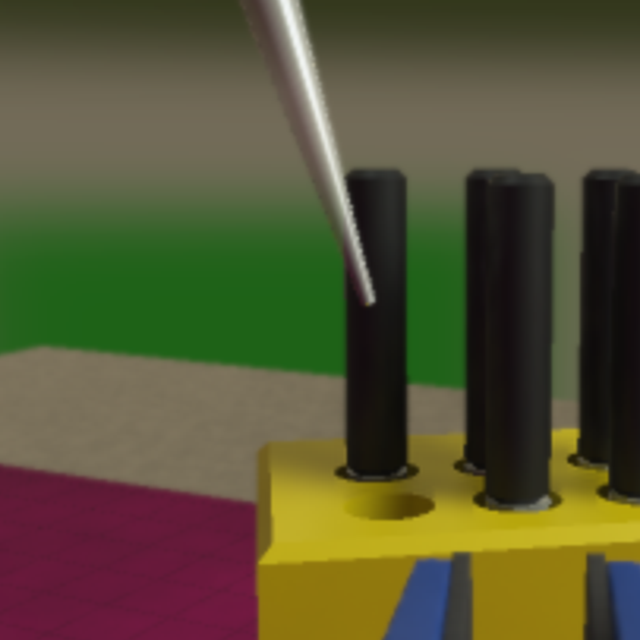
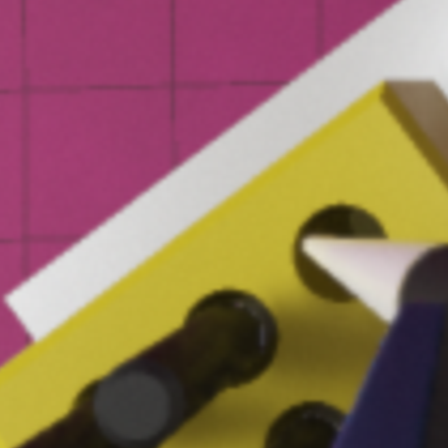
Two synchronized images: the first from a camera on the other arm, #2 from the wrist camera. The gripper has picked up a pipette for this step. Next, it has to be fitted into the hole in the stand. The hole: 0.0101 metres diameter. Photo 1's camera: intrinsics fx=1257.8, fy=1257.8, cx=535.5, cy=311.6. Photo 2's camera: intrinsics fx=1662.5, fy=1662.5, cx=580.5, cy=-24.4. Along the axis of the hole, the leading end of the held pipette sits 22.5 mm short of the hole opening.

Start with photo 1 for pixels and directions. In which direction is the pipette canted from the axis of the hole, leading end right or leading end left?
right
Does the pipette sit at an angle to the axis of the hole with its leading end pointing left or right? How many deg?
right, 18 deg
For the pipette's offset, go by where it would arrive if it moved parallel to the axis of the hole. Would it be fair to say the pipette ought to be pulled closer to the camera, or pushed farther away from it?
pushed
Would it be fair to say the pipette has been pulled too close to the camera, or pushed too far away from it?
pulled
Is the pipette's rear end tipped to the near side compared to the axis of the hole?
no
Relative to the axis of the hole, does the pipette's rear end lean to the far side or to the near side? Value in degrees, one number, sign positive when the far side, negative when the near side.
10
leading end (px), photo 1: (368, 304)
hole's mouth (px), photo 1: (389, 506)
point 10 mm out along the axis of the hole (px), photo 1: (388, 416)
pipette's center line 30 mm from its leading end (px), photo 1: (279, 31)
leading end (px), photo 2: (312, 245)
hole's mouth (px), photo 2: (341, 253)
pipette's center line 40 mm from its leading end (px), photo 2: (431, 291)
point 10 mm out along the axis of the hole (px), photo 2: (326, 263)
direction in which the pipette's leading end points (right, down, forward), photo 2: [-0.35, 0.07, 0.93]
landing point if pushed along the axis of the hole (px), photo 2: (346, 223)
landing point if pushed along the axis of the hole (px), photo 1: (370, 512)
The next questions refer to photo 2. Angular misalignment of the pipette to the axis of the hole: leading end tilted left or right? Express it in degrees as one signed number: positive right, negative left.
-20
